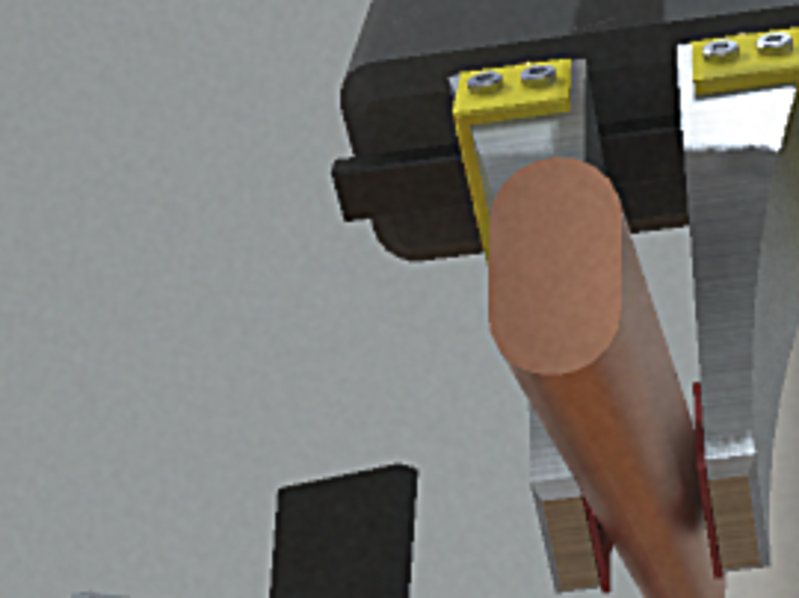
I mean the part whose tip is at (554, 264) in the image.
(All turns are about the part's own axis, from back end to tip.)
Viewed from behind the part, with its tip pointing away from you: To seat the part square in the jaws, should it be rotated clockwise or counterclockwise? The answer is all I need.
Clockwise
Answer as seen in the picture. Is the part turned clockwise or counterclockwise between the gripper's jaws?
Clockwise
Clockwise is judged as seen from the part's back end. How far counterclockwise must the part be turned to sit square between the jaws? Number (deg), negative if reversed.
-6
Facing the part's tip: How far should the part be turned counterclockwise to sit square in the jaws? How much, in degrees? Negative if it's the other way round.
6
